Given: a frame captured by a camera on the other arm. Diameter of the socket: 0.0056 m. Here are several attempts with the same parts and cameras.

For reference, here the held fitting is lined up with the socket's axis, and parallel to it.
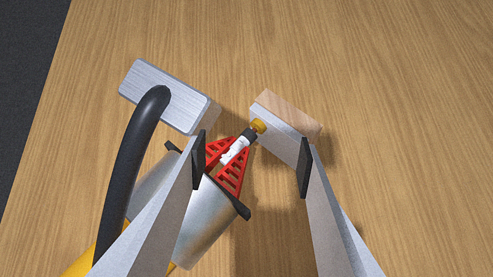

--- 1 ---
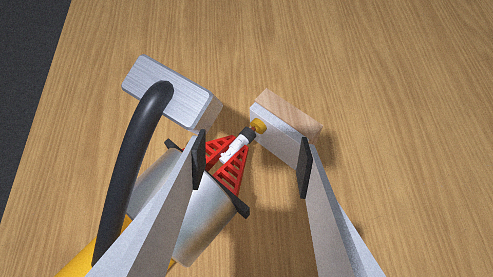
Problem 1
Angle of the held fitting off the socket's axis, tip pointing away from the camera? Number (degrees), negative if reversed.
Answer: 0.8
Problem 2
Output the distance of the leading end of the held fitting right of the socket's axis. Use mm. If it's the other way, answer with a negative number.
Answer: -1.8
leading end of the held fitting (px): (254, 128)
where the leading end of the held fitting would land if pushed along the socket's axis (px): (254, 128)
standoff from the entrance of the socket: 0.2 mm
